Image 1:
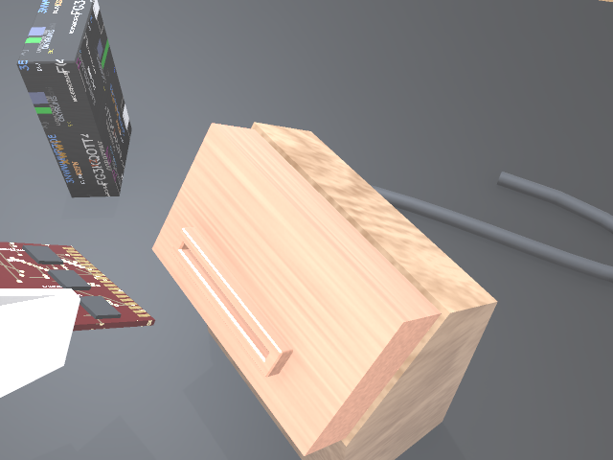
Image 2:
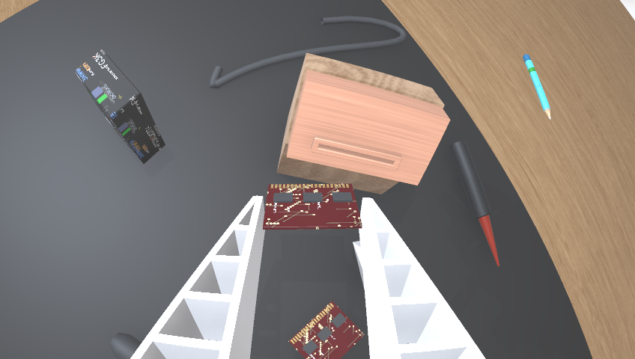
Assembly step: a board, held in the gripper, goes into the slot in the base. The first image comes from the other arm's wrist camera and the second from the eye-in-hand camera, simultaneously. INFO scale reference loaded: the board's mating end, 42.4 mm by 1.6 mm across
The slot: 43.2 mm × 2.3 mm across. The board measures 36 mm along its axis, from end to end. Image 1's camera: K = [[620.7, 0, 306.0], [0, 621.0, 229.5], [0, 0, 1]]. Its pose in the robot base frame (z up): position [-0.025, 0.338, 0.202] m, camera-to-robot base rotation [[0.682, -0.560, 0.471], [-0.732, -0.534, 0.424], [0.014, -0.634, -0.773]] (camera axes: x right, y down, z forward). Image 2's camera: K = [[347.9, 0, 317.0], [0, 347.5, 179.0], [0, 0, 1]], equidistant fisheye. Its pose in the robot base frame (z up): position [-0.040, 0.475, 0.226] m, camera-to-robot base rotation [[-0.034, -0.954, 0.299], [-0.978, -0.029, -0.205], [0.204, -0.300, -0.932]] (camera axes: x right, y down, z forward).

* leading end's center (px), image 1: [110, 282]
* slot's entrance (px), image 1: [221, 297]
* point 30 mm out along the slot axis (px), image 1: [123, 310]
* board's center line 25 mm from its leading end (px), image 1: [24, 282]
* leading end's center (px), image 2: [310, 185]
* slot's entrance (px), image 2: [357, 155]
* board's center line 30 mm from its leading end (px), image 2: [312, 220]
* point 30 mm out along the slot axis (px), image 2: [363, 189]
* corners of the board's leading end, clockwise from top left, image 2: [269, 184], [351, 183], [350, 186], [269, 186]
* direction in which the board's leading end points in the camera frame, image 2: [-0.05, -0.50, 0.87]
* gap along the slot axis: 17 mm
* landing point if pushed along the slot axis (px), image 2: [310, 165]
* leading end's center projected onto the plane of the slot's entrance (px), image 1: [162, 278]
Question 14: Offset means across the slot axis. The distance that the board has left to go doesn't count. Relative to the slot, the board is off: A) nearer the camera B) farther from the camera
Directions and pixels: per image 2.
B
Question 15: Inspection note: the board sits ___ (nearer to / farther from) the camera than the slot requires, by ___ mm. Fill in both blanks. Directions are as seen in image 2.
Farther from, 5 mm
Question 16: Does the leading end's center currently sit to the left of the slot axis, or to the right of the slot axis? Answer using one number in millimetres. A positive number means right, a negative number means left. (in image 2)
-26
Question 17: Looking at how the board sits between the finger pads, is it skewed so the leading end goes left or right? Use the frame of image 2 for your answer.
left
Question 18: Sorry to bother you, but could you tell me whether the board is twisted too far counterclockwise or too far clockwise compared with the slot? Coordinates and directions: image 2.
Counterclockwise
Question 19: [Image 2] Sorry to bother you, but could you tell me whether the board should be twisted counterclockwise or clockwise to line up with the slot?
Clockwise
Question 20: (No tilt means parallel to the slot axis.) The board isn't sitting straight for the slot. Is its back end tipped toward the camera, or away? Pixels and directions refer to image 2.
Toward
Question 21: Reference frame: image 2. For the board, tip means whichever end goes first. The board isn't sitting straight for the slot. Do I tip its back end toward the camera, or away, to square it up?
Away
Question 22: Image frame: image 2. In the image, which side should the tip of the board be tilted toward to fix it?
Right
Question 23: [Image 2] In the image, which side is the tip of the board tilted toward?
Left
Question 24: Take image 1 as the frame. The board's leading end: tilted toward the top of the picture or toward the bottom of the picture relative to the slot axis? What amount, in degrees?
down, 4°
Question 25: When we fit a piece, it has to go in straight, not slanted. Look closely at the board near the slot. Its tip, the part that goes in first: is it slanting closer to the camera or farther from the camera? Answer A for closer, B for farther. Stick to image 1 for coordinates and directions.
B
